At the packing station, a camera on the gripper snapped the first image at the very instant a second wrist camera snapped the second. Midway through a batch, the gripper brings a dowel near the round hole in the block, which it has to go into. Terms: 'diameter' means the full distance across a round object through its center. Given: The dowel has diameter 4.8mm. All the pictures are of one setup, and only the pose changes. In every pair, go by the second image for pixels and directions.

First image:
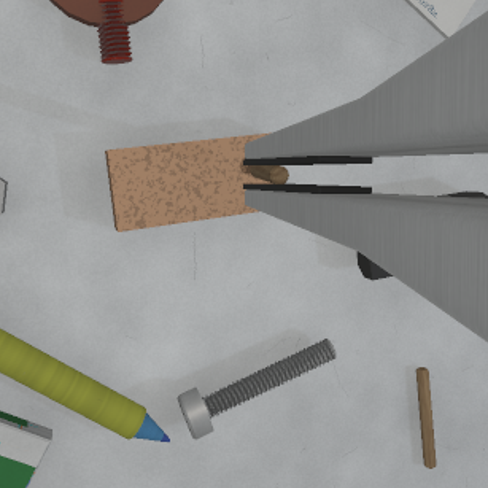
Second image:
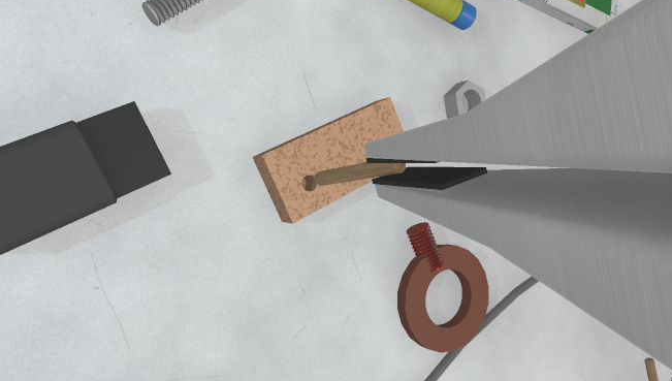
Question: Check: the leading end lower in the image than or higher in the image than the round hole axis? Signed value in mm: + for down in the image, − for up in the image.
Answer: -1.4

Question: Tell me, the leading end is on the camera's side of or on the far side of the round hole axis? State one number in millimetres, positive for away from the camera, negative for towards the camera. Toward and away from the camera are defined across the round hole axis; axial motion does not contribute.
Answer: -0.5

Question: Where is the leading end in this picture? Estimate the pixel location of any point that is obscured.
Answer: (319,178)

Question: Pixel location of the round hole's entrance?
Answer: (309,183)

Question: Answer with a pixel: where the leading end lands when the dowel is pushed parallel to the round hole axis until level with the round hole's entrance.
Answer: (308,179)

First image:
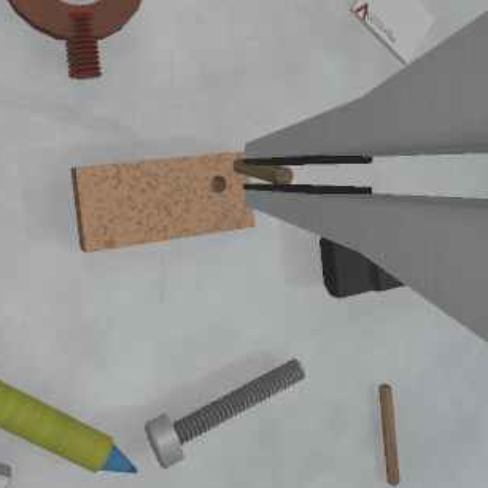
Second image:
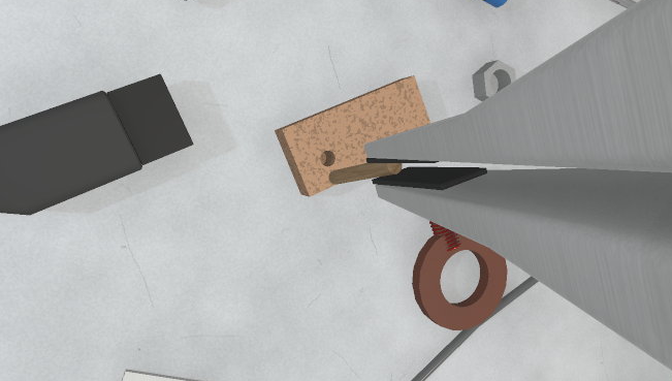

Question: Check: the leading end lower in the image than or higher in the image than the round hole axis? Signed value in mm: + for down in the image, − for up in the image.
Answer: 6.4

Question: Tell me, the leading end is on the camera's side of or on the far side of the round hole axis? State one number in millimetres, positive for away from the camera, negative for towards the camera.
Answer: -0.6

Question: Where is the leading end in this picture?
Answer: (334,177)

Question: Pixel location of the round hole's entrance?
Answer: (327,158)

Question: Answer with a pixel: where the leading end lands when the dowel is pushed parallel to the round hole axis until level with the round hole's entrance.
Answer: (324,176)
